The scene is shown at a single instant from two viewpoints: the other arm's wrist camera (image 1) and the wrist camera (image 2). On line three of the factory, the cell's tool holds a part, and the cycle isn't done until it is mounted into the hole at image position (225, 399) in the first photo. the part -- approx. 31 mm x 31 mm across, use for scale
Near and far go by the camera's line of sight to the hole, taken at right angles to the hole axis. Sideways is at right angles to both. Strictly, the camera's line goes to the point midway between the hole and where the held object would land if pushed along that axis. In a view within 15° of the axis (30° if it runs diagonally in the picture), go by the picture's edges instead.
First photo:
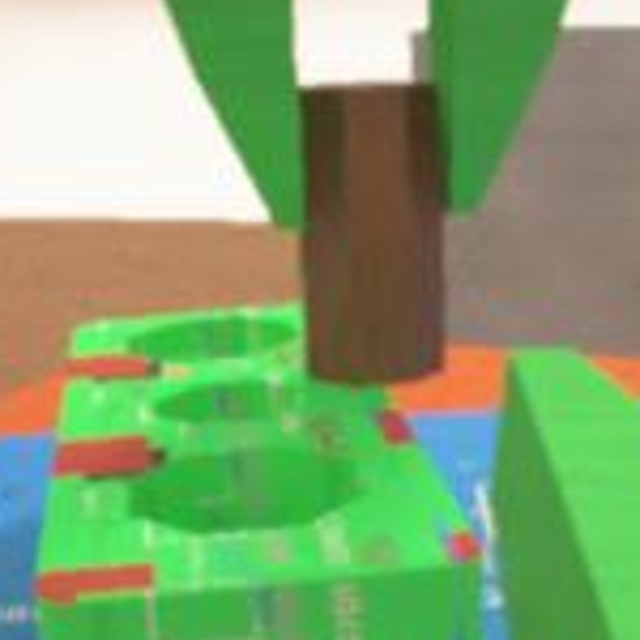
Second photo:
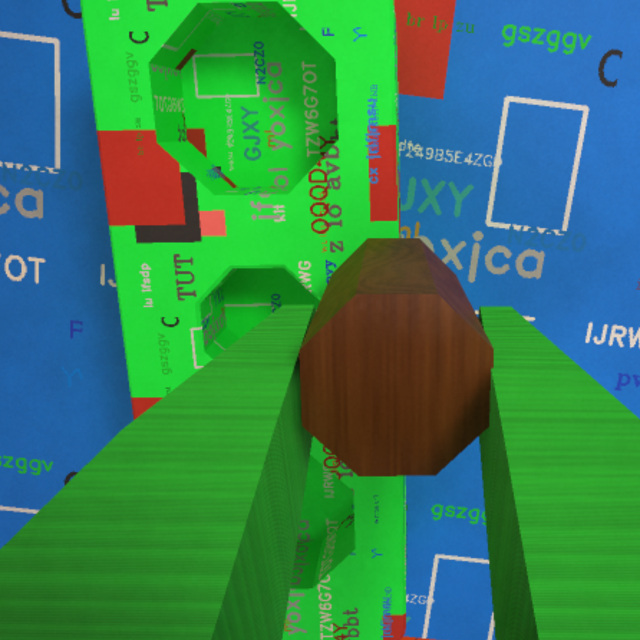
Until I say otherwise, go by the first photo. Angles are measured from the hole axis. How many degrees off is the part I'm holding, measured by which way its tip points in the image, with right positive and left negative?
-1.5°
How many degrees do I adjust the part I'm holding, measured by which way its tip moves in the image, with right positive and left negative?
1.5°
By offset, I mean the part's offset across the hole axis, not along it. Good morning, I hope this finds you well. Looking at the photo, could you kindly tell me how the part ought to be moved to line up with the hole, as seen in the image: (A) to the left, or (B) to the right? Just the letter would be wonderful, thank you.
A
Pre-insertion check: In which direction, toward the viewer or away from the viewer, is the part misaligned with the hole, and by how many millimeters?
Away from the viewer, 10.9 mm
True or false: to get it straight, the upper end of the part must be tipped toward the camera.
True
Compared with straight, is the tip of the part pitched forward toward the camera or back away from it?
The tip is pitched forward toward the camera.
